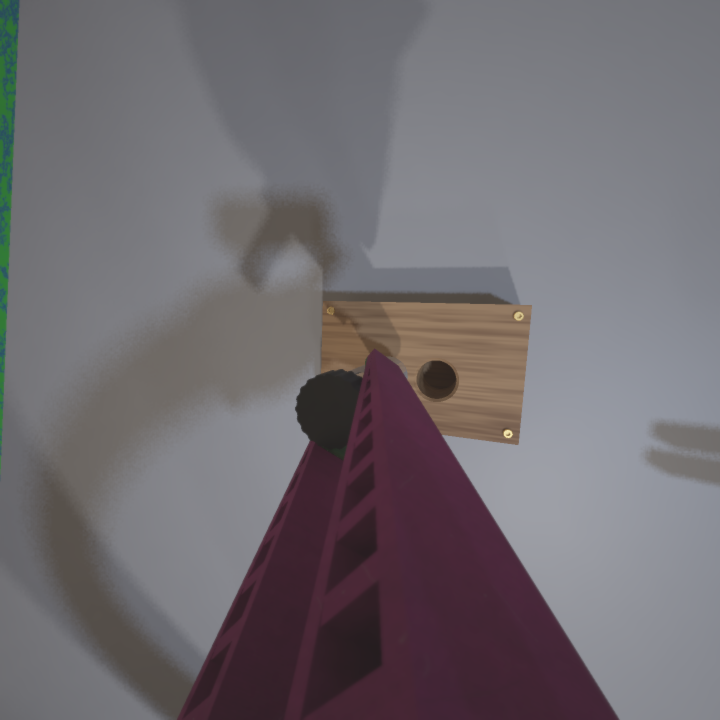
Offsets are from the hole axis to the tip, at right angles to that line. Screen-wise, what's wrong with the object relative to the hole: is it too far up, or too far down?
It's too far up on the screen.

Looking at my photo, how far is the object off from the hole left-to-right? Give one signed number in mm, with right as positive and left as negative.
-21 mm

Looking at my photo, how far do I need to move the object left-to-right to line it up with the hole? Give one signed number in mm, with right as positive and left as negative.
+21 mm

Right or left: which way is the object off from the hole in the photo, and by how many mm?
Left, 21 mm

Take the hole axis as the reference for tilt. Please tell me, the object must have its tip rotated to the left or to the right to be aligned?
To the left.
